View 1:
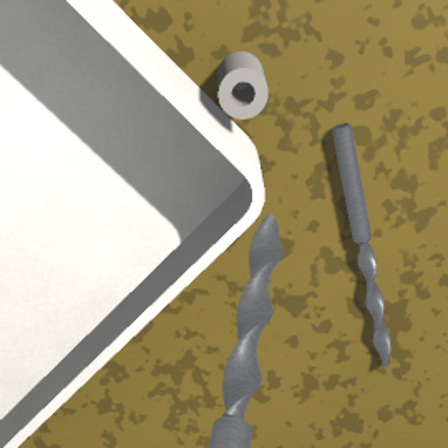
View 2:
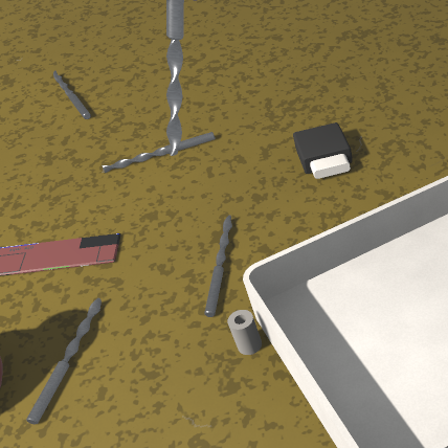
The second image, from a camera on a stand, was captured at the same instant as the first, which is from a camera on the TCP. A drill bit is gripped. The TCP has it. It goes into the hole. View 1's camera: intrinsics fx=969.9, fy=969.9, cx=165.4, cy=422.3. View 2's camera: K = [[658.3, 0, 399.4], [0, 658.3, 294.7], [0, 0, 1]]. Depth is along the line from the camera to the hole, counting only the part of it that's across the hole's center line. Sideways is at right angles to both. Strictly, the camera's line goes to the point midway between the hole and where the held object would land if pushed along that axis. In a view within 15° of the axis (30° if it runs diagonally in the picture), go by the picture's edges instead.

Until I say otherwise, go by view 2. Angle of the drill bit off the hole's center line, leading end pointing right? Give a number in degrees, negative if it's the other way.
-19
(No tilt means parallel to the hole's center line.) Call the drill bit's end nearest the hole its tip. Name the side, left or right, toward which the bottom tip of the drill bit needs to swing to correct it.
right
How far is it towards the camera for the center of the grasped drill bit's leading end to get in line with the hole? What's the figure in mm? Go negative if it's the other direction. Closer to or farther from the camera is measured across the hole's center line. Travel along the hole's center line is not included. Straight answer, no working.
-1.1
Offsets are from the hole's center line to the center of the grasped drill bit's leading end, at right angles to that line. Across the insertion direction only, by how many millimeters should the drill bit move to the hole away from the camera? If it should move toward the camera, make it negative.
+1.1 mm
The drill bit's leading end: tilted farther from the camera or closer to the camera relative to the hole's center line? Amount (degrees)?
Closer, 9°
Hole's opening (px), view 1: (243, 94)
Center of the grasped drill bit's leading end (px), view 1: (271, 227)
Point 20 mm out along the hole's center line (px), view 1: (247, 118)
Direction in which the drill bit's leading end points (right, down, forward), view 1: [0.19, -0.76, 0.62]
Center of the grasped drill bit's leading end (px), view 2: (174, 153)
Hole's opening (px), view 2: (240, 319)
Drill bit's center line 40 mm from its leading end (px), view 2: (175, 14)
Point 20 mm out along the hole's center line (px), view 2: (228, 286)
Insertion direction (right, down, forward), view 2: [0.05, 0.65, 0.76]
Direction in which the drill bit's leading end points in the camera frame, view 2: [-0.19, 0.82, 0.54]
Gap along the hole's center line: 83.3 mm
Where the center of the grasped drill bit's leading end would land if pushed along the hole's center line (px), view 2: (237, 322)
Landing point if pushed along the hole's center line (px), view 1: (245, 85)
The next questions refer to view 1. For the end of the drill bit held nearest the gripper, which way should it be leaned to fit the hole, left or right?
right
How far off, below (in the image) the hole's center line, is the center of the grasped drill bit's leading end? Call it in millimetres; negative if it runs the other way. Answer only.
-1.7
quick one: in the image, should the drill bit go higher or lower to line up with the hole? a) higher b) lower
b
